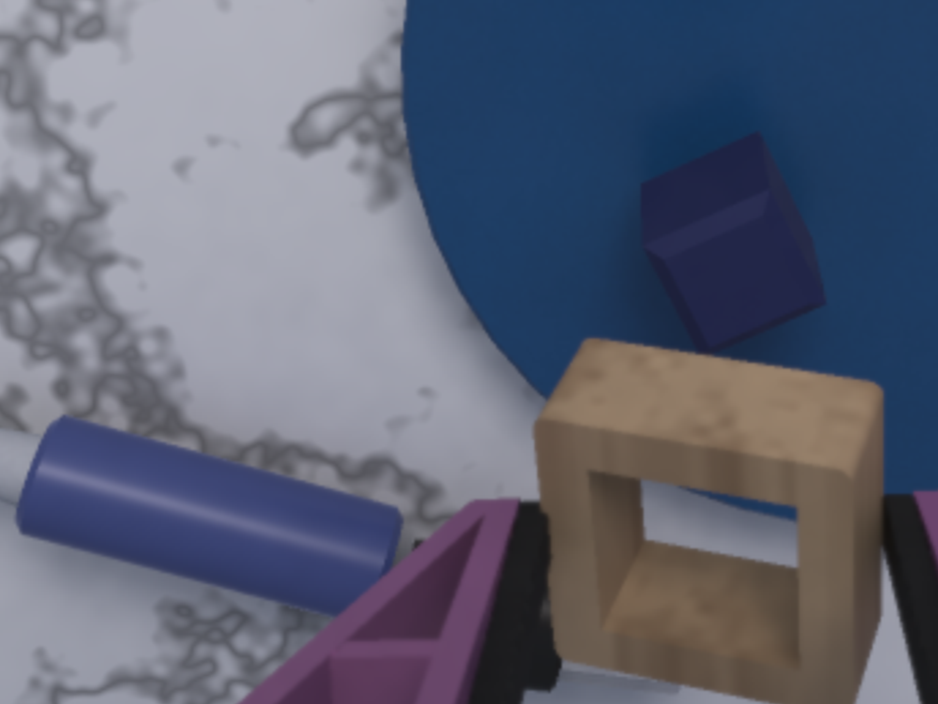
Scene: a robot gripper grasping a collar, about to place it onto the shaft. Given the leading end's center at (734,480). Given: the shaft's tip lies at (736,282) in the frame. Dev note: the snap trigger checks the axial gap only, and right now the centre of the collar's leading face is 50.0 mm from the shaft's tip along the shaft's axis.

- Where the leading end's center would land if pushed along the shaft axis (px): (707,207)
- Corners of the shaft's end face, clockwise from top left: (663,259), (763,215), (807,304), (709,347)
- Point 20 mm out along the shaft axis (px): (748,379)
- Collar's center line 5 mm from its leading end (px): (714,525)
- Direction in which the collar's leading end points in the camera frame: [0.29, -0.45, 0.85]

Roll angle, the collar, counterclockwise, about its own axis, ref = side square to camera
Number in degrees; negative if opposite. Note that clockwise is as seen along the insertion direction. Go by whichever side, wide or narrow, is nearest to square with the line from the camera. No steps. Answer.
+19.8
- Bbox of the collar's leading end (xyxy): [581, 333, 885, 622]
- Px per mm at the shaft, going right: 10.0

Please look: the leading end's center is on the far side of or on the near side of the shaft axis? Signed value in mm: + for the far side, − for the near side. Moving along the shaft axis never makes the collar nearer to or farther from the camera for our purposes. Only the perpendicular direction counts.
-8.5

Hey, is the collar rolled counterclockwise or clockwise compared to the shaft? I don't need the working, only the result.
Clockwise

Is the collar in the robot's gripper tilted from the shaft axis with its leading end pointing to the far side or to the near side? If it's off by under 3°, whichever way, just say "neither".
Near side

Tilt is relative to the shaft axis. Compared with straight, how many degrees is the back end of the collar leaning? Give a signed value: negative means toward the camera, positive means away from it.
+7.4°

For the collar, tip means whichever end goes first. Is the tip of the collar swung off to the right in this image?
Yes.

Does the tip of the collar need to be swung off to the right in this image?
No.

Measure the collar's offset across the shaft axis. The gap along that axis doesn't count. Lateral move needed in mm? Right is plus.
2.0 mm

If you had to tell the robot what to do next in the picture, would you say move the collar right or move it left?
I'd say move it right.
